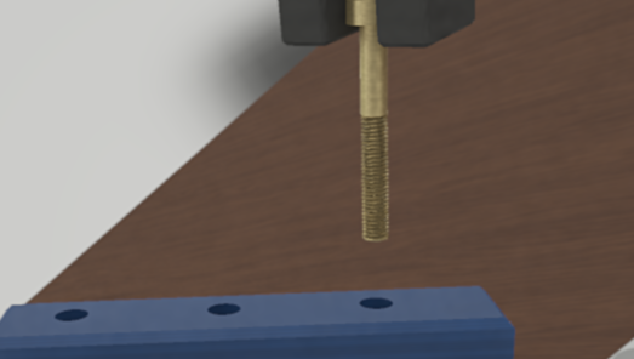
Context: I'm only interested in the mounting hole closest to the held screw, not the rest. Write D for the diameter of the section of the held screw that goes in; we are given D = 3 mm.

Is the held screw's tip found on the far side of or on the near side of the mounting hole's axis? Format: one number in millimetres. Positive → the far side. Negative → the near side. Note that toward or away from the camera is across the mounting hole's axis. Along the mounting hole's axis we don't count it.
-5.3

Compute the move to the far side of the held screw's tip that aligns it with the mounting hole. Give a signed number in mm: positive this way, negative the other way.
5.3

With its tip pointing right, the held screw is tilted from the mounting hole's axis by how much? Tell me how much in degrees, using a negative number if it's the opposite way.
1

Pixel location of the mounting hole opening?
(376, 303)

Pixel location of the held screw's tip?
(375, 237)

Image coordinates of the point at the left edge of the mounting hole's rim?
(359, 303)

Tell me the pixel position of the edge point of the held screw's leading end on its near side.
(375, 241)

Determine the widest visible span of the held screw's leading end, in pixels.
26 px

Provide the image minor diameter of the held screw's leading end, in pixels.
8 px

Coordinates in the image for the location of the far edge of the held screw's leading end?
(375, 233)

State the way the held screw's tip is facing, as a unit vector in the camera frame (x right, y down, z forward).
[0.06, 0.94, 0.33]

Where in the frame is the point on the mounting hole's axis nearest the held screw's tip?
(376, 225)
